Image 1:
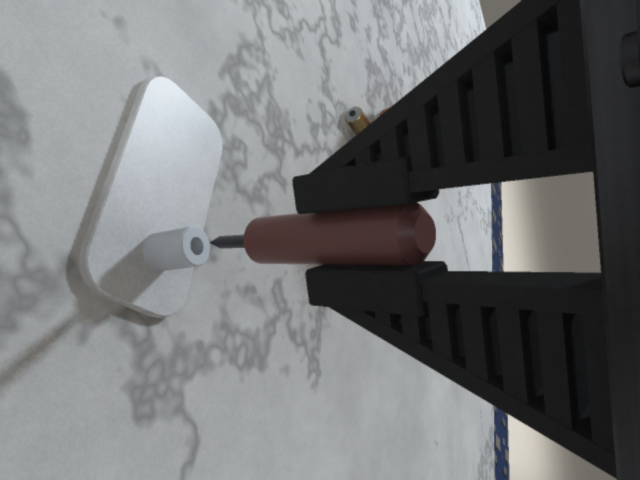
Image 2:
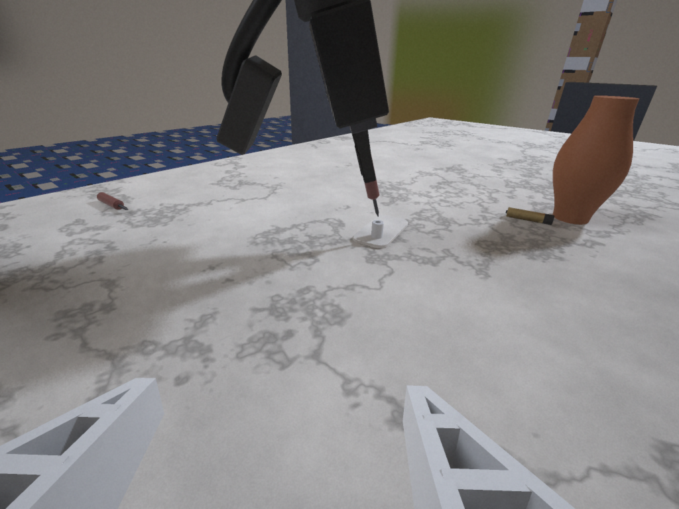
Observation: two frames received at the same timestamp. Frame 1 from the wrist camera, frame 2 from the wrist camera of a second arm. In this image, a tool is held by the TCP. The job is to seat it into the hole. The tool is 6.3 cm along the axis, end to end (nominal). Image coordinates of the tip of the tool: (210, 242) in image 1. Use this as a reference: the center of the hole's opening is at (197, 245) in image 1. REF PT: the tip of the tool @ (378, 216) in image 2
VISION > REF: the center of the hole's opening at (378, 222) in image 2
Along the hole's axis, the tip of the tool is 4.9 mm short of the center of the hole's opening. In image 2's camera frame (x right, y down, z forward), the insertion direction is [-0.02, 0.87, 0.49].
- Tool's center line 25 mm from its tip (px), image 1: (274, 239)
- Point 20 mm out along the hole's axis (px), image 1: (258, 236)
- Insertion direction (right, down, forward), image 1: [-0.87, 0.12, 0.48]
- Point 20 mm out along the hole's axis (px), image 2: (379, 201)
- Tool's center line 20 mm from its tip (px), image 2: (373, 196)
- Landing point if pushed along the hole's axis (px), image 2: (377, 221)
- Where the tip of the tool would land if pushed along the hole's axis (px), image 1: (196, 245)

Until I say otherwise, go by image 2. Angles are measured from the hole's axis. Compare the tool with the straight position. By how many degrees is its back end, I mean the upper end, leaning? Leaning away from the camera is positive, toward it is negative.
-6°

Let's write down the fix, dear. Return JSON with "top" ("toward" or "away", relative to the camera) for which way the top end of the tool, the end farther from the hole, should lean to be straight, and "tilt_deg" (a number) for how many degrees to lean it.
{"top": "away", "tilt_deg": 6}

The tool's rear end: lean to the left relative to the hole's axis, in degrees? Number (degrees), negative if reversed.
15
